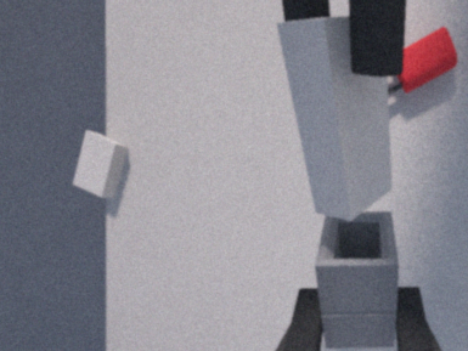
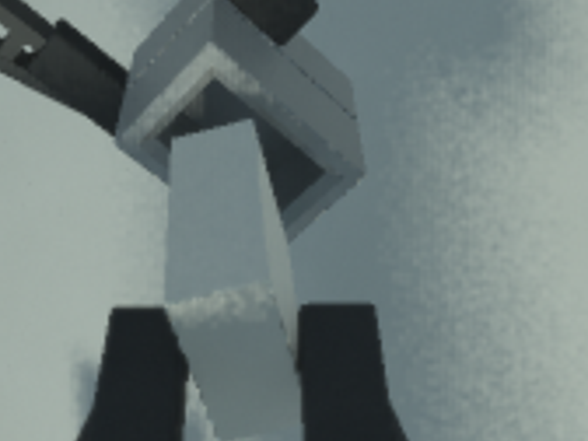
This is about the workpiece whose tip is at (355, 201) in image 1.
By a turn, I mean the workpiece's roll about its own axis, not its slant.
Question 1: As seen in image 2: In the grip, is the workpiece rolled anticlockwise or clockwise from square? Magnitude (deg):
anticlockwise, 13.4°
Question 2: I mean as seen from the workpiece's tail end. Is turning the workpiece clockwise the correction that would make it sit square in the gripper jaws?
yes
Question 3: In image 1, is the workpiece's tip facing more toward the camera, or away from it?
away
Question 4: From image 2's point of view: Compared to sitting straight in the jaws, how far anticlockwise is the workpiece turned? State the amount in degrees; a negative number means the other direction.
13.4
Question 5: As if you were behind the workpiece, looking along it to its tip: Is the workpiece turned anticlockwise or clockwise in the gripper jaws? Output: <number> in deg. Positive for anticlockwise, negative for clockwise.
13.4
